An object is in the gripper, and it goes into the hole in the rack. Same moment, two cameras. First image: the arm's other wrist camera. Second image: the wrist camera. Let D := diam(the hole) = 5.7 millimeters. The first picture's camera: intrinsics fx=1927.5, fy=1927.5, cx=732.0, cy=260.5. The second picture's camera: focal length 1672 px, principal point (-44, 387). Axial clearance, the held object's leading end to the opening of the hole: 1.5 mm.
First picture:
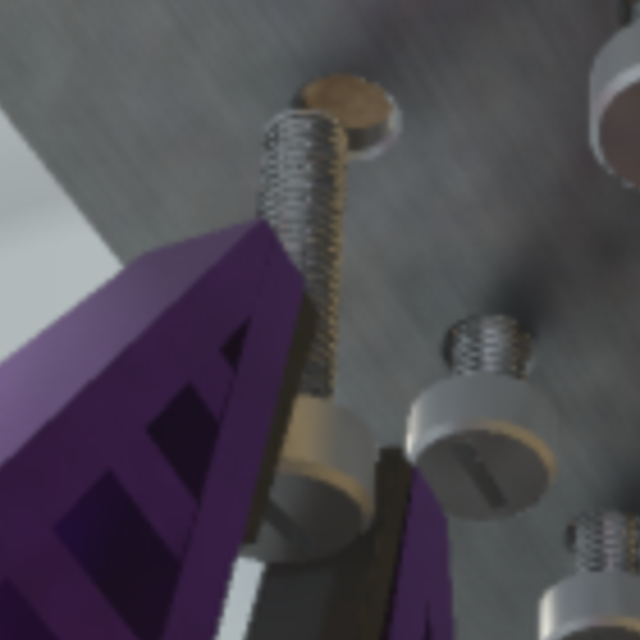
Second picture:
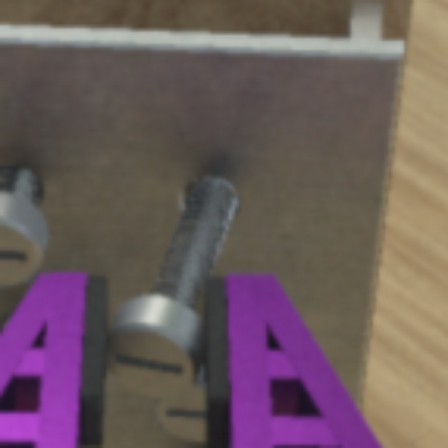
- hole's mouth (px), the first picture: (345, 118)
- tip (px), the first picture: (306, 135)
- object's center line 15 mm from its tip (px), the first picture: (291, 336)
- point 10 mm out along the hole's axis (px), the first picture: (324, 229)
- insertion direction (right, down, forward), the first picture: [-0.04, -0.67, 0.74]
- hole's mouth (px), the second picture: (209, 201)
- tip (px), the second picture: (215, 195)
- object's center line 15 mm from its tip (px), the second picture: (179, 286)
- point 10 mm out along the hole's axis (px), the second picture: (200, 261)
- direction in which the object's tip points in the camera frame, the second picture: [0.34, -0.67, 0.66]
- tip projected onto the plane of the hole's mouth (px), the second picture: (216, 186)
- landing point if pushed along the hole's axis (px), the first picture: (310, 119)

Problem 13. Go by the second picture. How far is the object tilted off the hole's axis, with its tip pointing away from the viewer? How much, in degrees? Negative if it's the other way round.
-1

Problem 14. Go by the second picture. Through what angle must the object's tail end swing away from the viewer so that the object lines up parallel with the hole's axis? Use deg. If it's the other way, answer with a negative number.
-1

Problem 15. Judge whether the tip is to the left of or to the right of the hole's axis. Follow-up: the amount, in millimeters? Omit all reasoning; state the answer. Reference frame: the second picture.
right, 0.5 mm

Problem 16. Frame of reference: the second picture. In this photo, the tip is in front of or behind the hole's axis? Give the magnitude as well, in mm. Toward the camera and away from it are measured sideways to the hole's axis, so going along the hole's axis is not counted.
in front, 2.0 mm

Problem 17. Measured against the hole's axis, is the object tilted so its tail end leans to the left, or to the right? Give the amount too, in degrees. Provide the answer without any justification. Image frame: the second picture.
left, 8 degrees

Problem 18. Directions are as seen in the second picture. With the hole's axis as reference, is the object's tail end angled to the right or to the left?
left

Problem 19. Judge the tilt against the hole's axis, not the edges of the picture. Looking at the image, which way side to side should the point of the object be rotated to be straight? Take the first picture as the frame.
Right

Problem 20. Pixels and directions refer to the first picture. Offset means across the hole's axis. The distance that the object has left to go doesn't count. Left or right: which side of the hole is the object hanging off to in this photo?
left

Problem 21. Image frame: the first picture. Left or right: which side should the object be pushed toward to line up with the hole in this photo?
right
